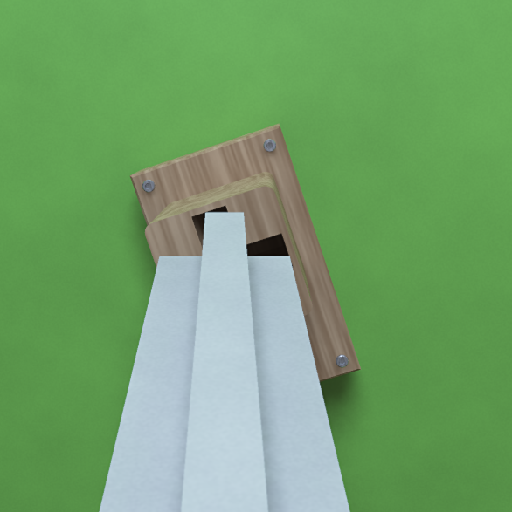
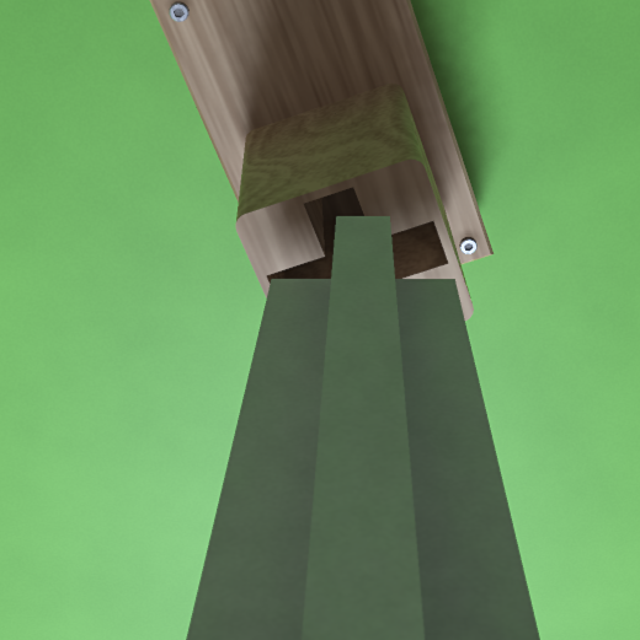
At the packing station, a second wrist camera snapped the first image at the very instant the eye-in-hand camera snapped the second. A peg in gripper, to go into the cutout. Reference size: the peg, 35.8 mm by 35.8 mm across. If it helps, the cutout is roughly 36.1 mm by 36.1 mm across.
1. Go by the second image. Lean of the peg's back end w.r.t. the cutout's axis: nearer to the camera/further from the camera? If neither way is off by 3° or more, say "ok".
Nearer
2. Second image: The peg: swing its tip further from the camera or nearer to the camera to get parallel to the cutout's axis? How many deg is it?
9° nearer
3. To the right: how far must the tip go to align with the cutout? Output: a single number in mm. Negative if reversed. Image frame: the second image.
-0.3
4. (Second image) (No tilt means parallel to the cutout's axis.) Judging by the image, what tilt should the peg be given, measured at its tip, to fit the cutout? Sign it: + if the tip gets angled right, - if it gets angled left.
-2°
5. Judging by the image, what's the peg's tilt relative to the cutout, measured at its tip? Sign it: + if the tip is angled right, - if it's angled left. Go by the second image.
2°
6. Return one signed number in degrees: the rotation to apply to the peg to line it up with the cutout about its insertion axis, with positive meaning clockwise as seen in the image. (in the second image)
-19
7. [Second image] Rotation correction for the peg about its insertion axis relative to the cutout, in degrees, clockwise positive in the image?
-19
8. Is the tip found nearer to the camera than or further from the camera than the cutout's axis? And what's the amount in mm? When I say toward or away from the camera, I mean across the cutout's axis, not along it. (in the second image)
1.3 mm further
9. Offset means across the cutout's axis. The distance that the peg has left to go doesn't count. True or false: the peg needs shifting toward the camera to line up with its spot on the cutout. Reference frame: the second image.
True
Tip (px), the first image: (224, 273)
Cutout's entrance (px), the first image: (228, 269)
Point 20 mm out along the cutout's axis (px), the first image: (224, 285)
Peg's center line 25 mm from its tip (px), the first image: (224, 312)
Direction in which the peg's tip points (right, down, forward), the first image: [0.00, -0.26, 0.97]
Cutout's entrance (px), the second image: (357, 269)
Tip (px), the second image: (363, 303)
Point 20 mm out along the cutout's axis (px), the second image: (363, 321)
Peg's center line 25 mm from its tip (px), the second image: (363, 358)
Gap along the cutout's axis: 11.4 mm
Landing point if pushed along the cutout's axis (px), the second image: (359, 274)
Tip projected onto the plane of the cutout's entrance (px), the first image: (226, 265)
